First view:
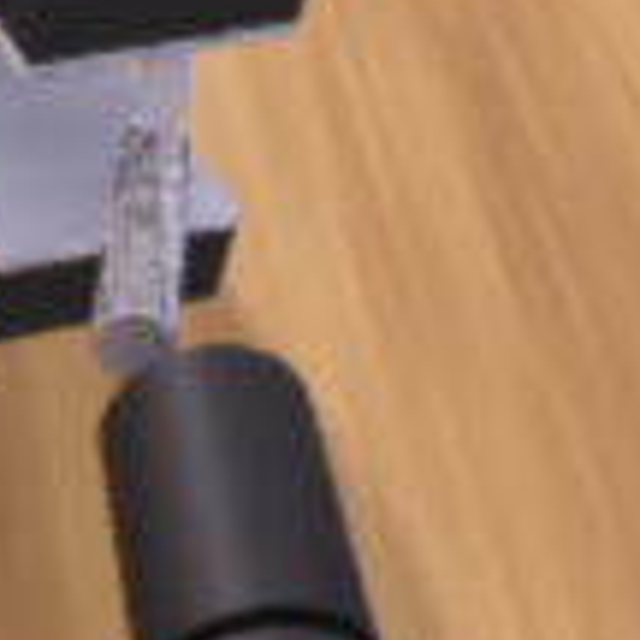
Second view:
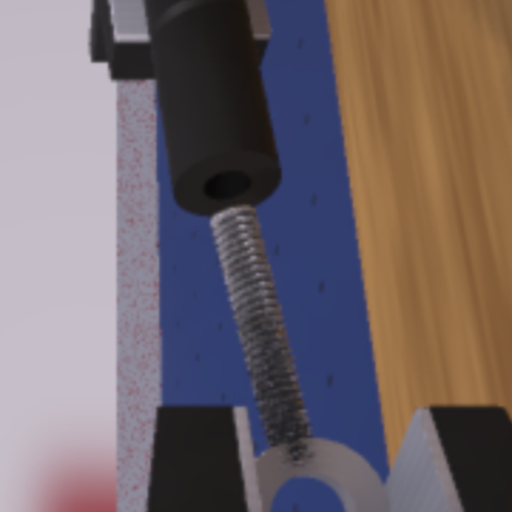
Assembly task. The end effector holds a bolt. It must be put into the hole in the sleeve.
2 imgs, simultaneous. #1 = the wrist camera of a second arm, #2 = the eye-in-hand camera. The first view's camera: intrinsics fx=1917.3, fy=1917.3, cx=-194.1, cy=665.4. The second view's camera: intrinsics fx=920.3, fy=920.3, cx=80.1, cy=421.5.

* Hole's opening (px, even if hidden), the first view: (204, 429)
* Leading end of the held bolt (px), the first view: (133, 346)
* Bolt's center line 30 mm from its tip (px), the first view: (156, 133)
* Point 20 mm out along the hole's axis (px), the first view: (160, 226)
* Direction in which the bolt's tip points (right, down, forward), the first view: [-0.18, 0.62, -0.76]
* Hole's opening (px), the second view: (227, 185)
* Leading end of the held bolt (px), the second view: (232, 215)
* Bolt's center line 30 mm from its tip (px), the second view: (303, 495)
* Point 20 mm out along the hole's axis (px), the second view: (256, 347)
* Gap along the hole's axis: 6.2 mm
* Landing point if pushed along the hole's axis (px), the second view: (223, 166)
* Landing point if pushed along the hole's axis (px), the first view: (146, 414)
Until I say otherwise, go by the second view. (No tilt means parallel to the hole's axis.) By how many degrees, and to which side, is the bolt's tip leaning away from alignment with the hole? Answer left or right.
4 degrees, left
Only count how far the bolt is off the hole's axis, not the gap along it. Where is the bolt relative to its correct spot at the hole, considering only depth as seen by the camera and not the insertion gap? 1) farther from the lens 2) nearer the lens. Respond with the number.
2
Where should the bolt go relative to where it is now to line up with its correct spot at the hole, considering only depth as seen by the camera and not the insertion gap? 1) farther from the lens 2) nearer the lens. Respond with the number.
1
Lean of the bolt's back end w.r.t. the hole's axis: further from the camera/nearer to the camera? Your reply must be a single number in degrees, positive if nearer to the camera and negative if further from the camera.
-12
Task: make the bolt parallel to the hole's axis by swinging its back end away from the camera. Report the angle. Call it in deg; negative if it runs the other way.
-12
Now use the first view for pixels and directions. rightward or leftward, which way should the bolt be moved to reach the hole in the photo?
rightward
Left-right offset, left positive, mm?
3.0 mm
